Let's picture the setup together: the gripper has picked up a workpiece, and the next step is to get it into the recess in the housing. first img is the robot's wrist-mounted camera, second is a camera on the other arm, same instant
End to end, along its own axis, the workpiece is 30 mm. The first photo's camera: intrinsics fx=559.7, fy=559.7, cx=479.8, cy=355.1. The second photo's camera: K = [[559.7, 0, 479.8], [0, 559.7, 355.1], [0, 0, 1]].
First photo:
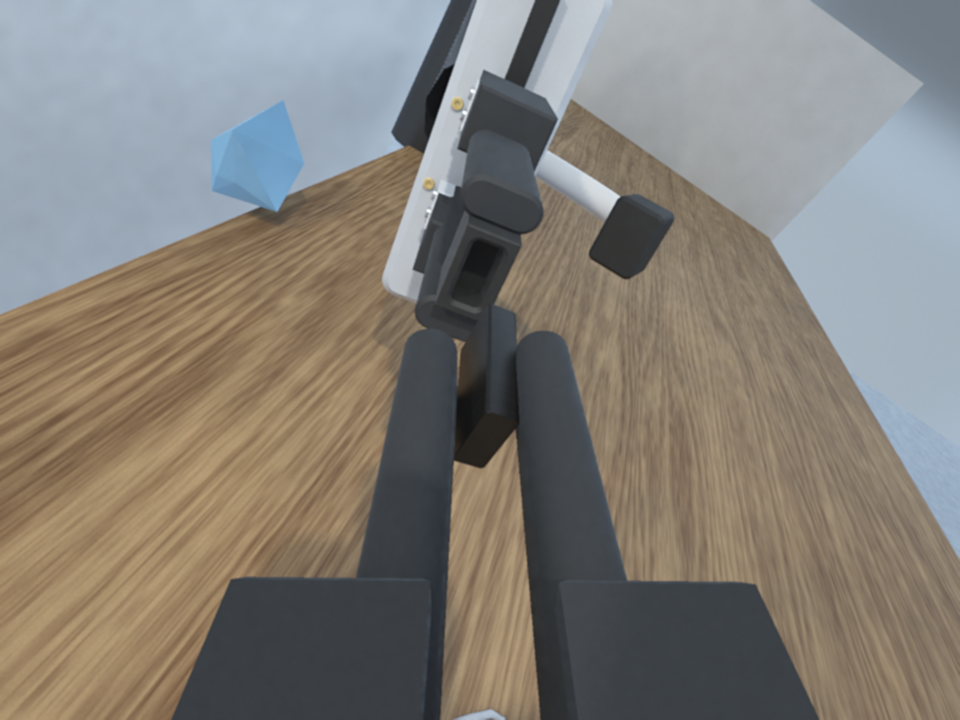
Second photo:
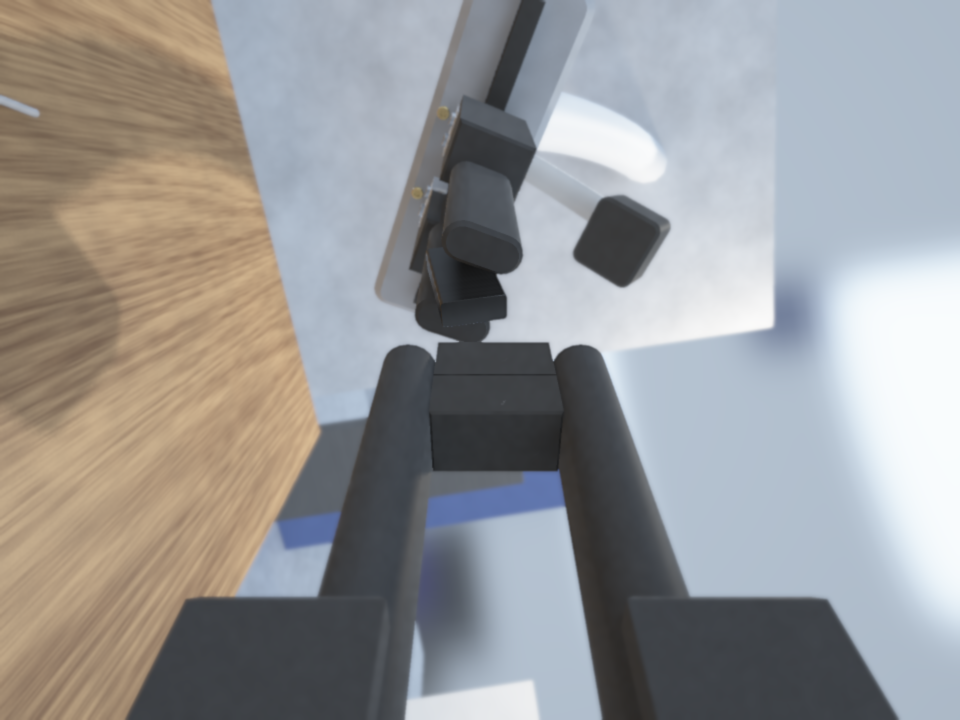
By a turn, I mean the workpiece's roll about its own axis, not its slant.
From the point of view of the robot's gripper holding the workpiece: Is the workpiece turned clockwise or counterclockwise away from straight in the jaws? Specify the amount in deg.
23 deg clockwise

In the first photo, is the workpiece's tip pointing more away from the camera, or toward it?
away
